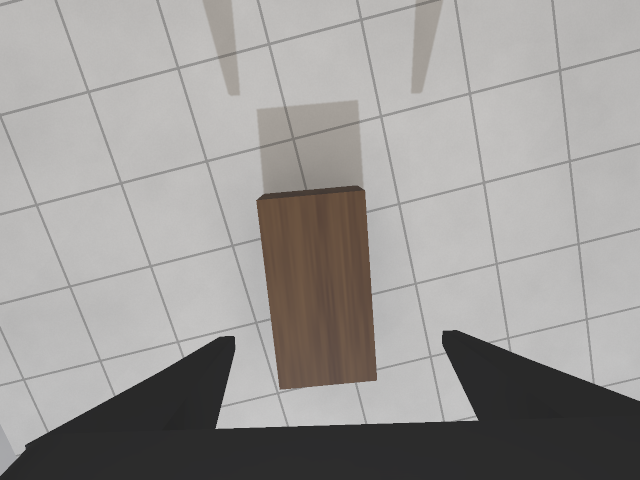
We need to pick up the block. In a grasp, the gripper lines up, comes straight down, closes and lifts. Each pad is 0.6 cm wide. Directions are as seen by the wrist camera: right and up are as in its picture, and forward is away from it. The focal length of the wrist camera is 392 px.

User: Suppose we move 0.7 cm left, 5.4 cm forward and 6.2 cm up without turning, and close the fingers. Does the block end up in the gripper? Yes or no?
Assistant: Yes

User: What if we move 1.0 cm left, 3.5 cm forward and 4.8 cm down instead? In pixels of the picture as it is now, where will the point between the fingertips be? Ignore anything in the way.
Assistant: [315, 421]

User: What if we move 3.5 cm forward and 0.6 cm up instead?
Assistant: [335, 309]
